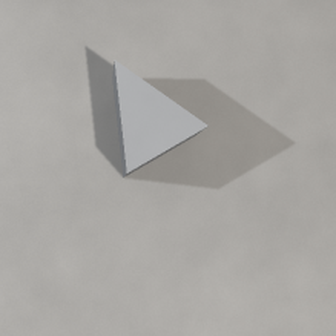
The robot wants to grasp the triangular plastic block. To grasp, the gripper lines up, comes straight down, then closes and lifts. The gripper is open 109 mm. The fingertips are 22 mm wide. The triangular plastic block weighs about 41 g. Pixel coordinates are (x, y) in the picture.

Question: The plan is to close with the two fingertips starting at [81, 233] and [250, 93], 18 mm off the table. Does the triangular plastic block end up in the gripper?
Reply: Yes
